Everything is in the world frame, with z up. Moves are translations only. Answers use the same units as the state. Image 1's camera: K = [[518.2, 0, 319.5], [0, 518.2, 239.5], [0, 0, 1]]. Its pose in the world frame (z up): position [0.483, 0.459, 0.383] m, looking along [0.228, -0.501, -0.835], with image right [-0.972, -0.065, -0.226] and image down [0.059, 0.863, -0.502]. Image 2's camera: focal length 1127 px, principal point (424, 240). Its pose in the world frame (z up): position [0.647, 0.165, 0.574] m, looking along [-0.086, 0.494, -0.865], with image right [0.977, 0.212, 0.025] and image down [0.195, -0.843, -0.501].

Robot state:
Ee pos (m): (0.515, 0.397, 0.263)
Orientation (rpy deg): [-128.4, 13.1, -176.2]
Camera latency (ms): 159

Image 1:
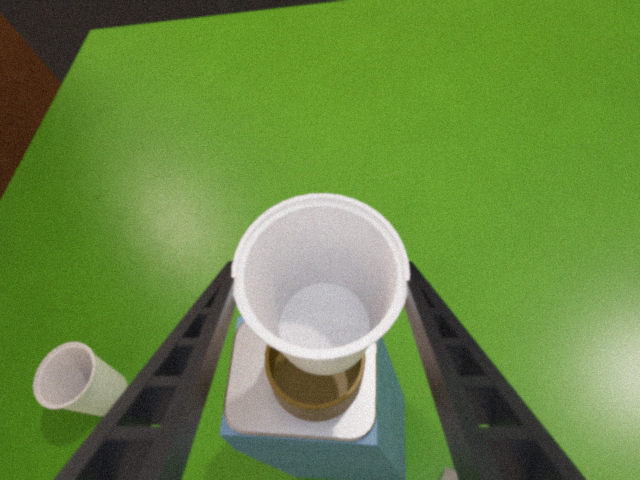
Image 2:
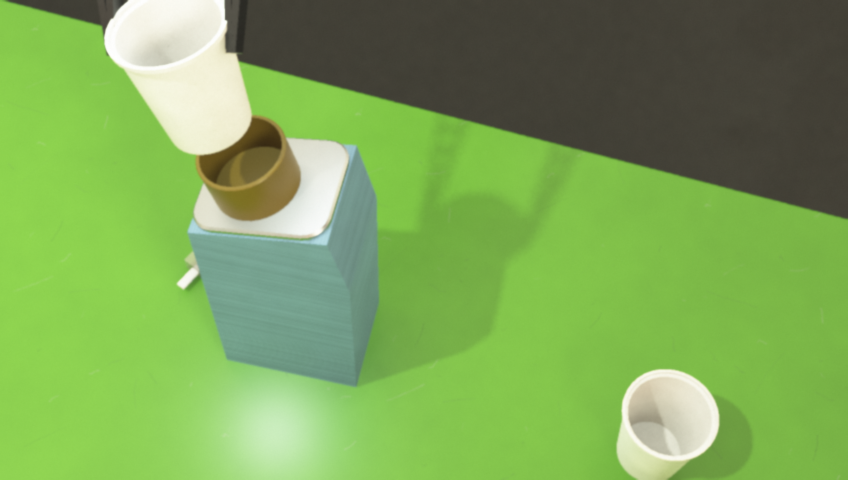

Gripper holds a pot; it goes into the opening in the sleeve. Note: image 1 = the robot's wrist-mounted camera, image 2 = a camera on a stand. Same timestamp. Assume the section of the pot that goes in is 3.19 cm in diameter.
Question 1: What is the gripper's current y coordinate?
0.397
